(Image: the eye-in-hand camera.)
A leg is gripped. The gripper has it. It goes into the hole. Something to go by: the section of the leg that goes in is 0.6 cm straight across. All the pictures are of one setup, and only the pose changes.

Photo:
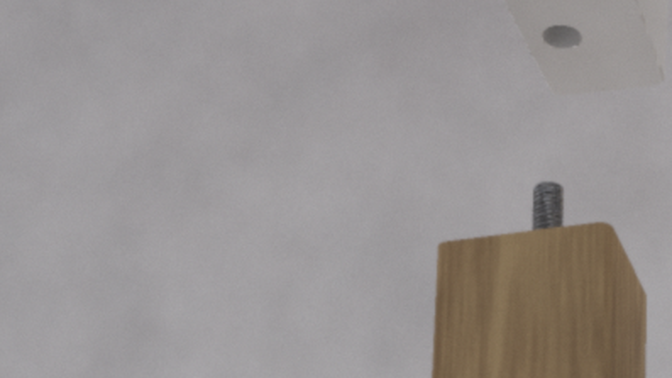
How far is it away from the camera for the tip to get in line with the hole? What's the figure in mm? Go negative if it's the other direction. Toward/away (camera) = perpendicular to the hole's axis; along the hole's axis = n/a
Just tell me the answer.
-10.6
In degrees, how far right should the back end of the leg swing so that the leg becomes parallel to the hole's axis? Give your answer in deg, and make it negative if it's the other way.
-2
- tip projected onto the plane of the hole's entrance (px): (557, 69)

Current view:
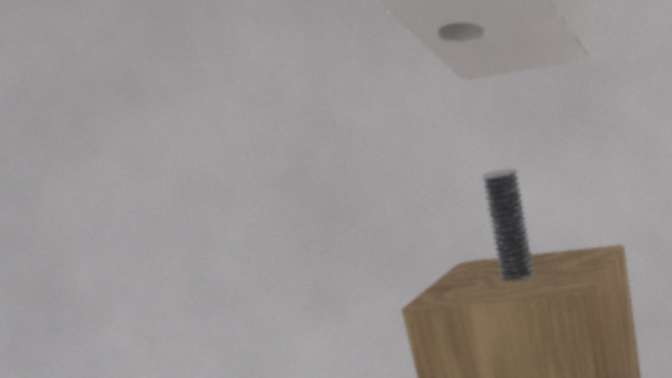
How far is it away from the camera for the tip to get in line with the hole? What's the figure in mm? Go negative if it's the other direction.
-9.5
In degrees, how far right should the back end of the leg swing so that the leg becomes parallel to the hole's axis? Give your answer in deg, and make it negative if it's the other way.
-8
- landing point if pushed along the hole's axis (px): (494, 55)

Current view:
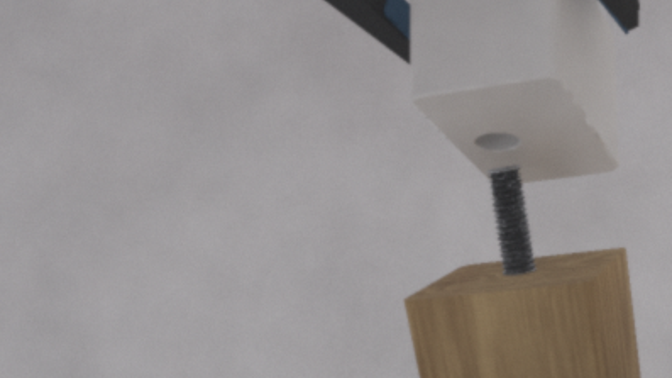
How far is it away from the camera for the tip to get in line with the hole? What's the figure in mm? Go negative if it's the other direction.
-3.3
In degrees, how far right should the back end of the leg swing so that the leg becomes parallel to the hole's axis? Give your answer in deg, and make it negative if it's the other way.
-8
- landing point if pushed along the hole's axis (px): (503, 150)

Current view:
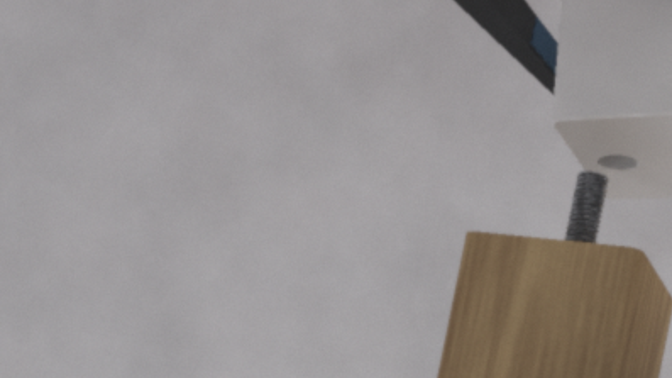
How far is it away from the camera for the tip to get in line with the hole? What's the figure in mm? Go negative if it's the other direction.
3.6
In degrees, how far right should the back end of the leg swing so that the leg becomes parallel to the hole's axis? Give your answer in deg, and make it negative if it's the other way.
7
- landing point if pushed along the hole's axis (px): (595, 154)

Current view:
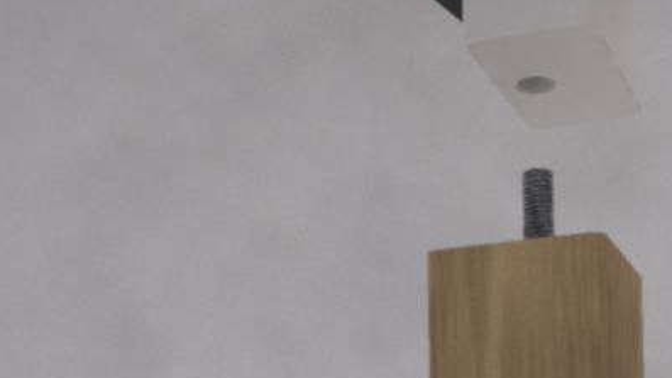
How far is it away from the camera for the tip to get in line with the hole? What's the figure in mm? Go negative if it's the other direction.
0.0
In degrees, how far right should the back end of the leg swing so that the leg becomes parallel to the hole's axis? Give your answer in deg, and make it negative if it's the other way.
0
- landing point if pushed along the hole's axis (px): (536, 86)

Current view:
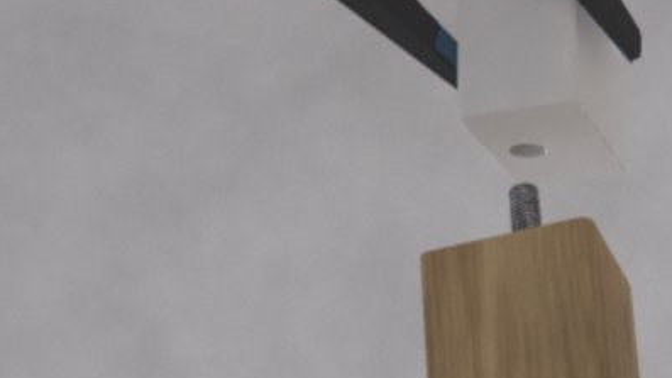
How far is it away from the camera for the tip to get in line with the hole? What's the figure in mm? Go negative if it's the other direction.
10.5
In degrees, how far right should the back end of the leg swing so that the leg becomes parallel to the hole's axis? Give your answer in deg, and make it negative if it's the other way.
-3
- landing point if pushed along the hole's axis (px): (522, 130)
